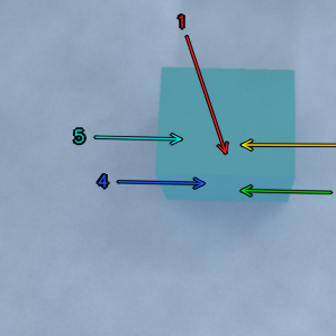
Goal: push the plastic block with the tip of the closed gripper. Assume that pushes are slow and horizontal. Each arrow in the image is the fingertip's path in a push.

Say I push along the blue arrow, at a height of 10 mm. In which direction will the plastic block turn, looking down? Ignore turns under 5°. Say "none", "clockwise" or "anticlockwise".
anticlockwise

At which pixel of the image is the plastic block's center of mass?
(227, 137)

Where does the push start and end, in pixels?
From (118, 181) to (203, 183)
